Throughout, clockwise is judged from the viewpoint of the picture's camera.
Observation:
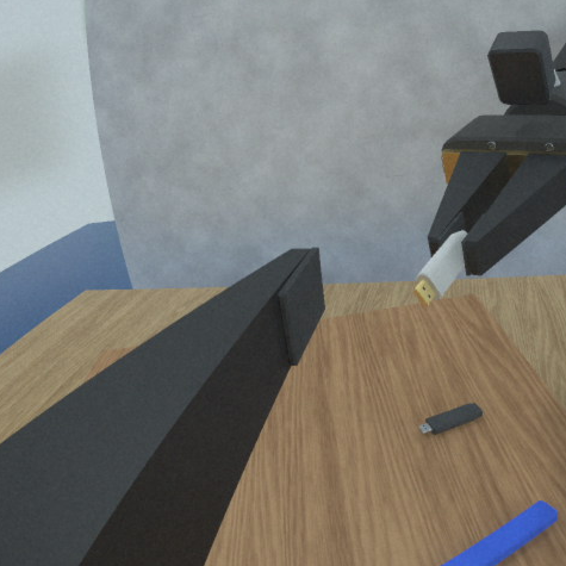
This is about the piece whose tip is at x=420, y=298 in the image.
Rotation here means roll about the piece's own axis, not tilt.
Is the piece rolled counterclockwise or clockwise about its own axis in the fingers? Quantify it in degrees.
counterclockwise, 27°
